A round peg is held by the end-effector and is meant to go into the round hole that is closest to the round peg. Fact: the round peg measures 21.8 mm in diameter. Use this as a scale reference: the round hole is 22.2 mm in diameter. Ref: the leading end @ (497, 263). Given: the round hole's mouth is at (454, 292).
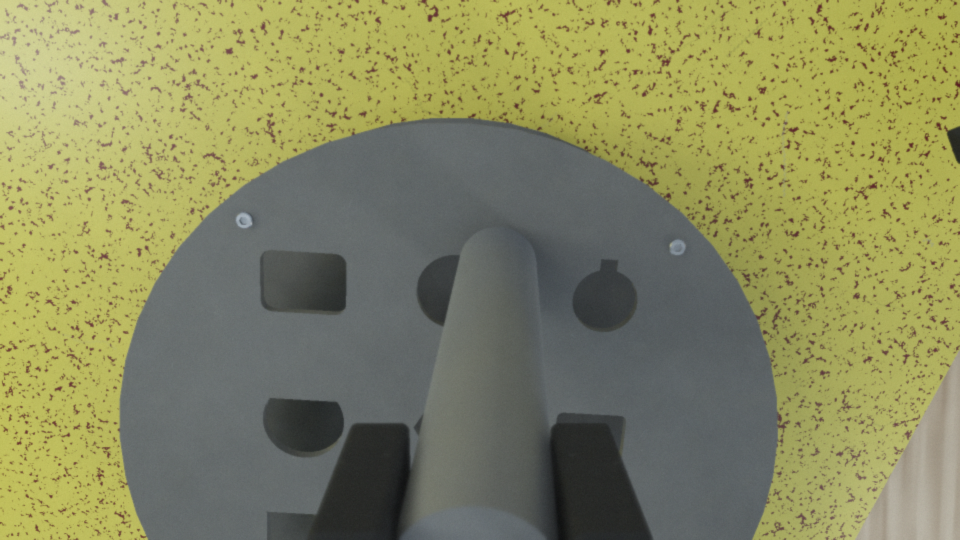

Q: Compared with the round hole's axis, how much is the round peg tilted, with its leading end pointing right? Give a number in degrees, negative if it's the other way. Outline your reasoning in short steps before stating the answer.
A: Leading end at (497, 263)
50 mm back along its center line: (491, 344)
If it were straight, that would be at (503, 319)
The difference has a component of 11.7 px left
At about 4.69 px/mm, that's 11.7 / 4.69 = 2.5 mm
Its rear end leans asin(2.5 / 50) = 3° that way, so its leading end points right
Answer: 3
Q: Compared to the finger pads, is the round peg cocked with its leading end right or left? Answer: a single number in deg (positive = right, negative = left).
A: 3
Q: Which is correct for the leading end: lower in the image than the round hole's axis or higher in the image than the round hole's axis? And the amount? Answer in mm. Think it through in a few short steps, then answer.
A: Leading end at (497, 263), round hole at (454, 292)
Gap along the axis ≈ 1.5 mm
Pushed straight in, it lands at (497, 262)
Its miss has a component of 30.0 px up in the image
Scale that way ≈ 3.36 px/mm
Offset = 30.0 / 3.36 = 8.9 mm
Answer: higher, 8.9 mm
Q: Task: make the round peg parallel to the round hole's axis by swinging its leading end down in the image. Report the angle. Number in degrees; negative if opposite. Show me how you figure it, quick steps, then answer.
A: Leading end at (497, 263)
50 mm back along its center line: (491, 344)
If it were straight, that would be at (503, 319)
The difference has a component of 25.2 px down in the image
At about 4.44 px/mm, that's 25.2 / 4.44 = 5.7 mm
Its rear end leans asin(5.7 / 50) = 7° that way, so its leading end points up in the image
Answer: 7
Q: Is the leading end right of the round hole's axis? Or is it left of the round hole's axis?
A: right
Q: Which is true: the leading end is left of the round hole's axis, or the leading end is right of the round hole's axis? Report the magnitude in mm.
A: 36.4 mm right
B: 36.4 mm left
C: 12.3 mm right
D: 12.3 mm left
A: C
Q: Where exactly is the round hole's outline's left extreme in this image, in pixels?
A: (416, 292)
